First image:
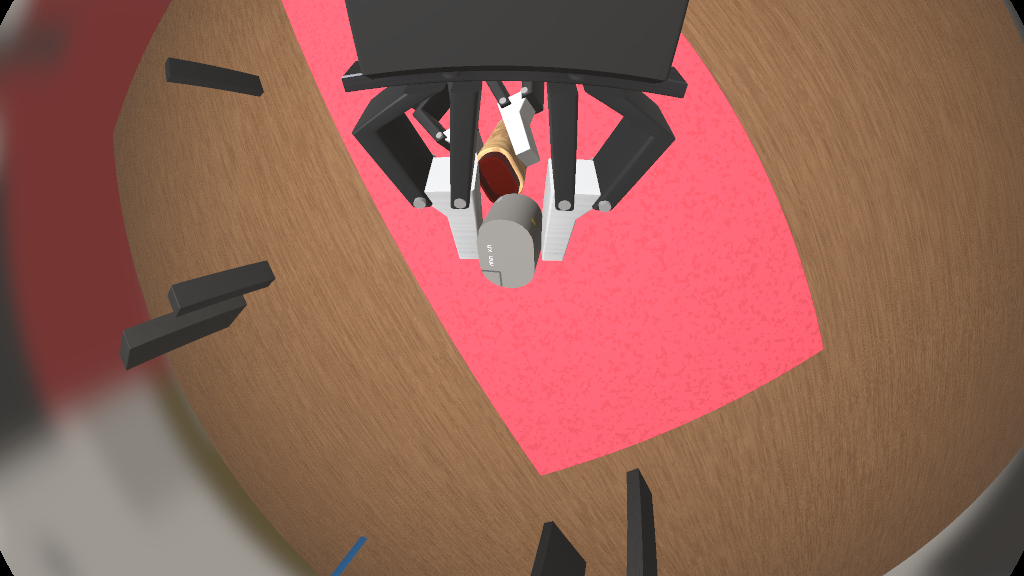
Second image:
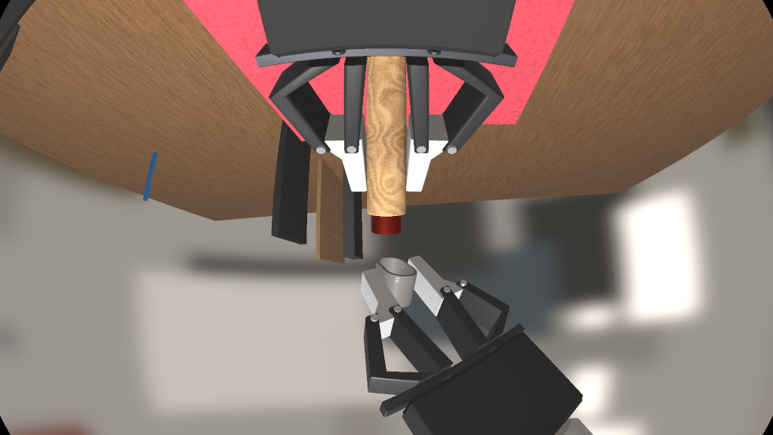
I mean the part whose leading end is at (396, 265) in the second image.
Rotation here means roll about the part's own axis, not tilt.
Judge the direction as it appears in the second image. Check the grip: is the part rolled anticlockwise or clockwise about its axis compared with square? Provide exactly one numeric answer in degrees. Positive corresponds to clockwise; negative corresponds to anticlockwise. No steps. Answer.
+5
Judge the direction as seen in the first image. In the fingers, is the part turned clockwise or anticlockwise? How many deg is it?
5° anticlockwise
